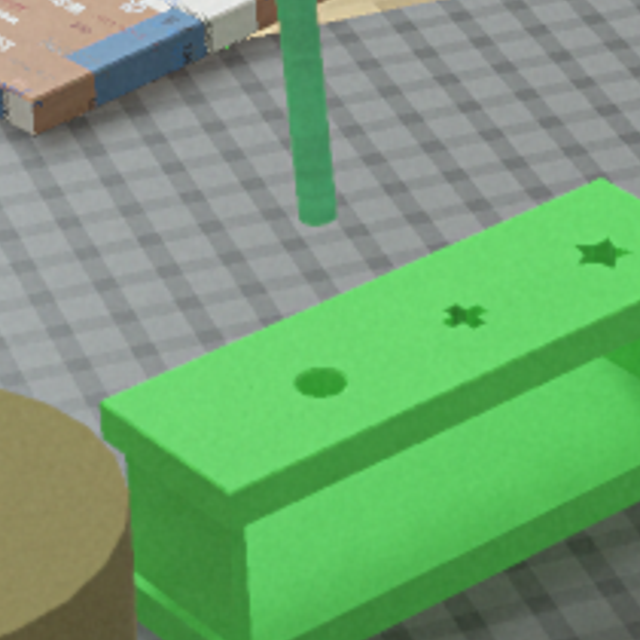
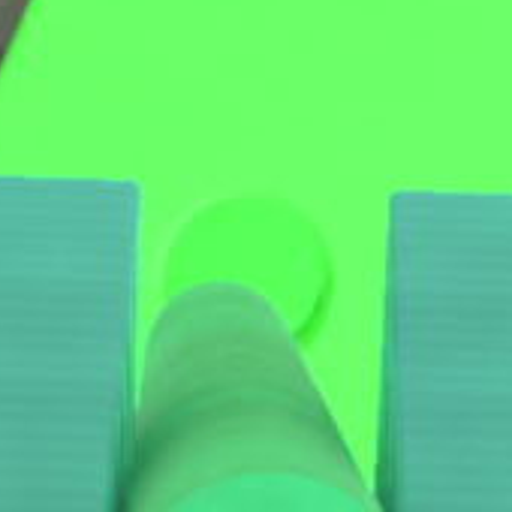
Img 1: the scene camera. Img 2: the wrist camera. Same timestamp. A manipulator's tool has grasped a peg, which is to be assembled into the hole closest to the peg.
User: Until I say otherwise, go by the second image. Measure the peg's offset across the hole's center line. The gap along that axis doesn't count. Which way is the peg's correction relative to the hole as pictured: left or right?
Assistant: Right

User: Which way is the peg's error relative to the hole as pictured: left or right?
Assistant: Left

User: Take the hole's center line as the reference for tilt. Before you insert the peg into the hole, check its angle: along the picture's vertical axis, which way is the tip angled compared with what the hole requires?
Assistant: Down

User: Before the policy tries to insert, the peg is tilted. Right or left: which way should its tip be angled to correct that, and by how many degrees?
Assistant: Right, 2 degrees

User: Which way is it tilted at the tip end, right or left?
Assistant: left

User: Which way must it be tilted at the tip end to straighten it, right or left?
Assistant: right
